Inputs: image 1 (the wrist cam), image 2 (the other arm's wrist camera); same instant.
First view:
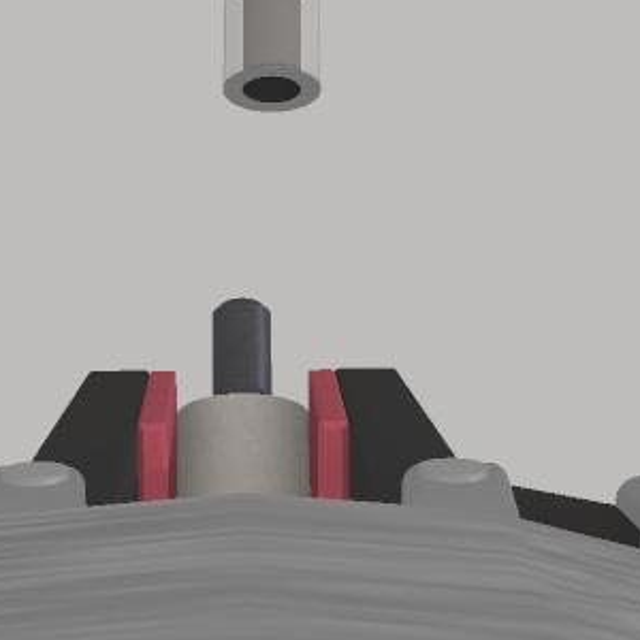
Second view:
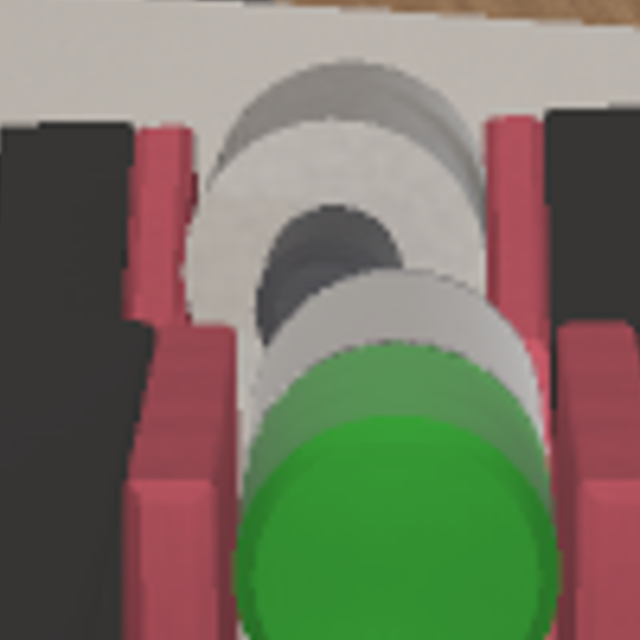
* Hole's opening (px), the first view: (271, 89)
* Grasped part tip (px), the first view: (241, 305)
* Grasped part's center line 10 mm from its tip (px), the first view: (242, 405)
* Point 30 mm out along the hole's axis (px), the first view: (269, 375)
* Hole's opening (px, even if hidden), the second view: (396, 410)
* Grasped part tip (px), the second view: (325, 314)
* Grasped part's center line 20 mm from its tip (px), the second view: (342, 237)
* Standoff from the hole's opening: 23.5 mm
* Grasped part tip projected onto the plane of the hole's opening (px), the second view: (316, 447)
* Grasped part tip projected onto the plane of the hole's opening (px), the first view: (244, 83)
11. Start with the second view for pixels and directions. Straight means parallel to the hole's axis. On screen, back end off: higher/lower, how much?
Lower, 2°
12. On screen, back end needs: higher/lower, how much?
Higher, 2°
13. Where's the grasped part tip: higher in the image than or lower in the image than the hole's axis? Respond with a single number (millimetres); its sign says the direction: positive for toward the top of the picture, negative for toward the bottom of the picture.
-1.3
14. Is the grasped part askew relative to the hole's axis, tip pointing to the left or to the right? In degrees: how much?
Left, 1 degree
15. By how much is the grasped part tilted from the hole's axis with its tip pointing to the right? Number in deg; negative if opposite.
-1
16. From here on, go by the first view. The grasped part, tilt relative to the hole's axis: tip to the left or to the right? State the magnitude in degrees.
Left, 1 degree
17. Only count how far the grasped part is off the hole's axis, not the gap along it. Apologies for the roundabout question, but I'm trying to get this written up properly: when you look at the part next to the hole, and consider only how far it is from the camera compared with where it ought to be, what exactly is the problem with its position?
It's too close to the camera
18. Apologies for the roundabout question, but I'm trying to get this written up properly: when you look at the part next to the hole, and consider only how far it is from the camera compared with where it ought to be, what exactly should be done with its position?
Move it farther from the camera
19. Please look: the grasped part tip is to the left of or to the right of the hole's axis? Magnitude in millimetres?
Left, 2.7 mm
